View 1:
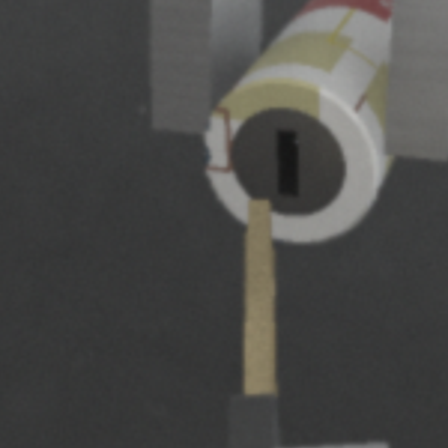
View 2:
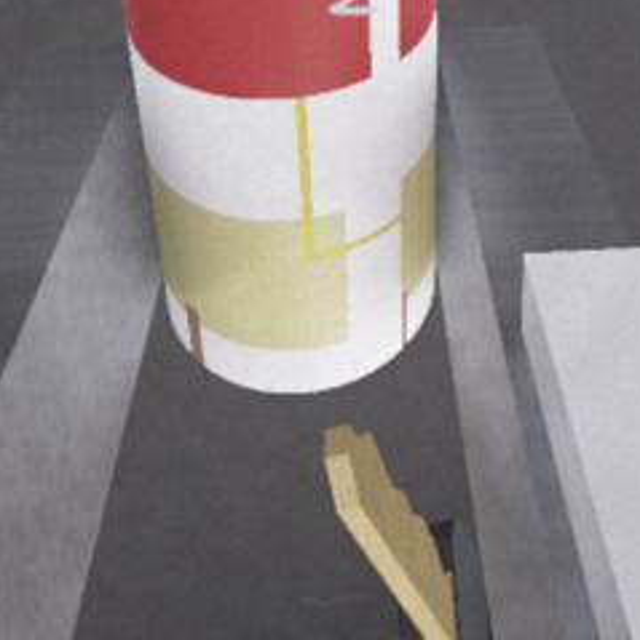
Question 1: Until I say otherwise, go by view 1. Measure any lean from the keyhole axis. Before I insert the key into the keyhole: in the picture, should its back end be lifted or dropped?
Lifted
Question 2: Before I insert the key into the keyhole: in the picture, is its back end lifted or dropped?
Dropped
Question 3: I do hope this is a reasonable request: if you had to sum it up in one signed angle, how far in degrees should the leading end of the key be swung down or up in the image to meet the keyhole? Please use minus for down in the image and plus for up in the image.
-5.8°
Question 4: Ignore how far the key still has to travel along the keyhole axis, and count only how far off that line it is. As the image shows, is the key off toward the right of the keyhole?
Yes
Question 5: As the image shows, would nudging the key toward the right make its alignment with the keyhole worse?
Yes
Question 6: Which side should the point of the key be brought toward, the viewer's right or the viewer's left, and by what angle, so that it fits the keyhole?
The viewer's right, 17.3°
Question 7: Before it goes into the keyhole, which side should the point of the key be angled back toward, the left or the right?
It should be angled back toward the right.
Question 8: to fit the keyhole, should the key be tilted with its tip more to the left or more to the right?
right
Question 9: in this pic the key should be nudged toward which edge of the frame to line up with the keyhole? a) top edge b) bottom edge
b
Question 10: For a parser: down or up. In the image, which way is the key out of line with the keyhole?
up
